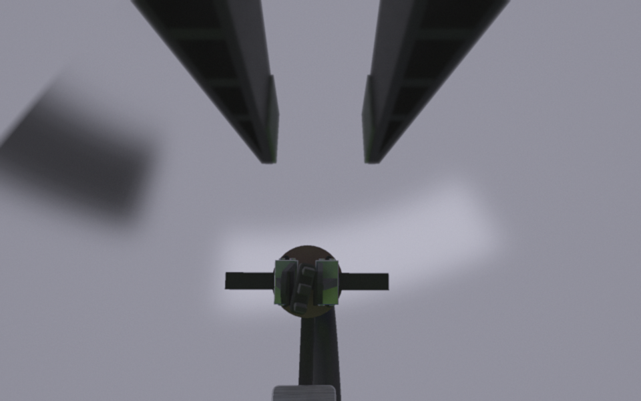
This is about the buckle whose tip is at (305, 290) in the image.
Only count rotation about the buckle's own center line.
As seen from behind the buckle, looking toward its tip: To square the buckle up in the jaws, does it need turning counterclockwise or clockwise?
Clockwise

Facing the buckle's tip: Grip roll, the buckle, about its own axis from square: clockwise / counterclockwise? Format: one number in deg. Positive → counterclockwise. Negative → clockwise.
-13

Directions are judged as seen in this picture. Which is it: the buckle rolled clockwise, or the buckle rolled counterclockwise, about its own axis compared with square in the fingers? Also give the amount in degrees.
Clockwise, 13°

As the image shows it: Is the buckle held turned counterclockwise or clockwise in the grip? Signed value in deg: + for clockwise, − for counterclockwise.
13
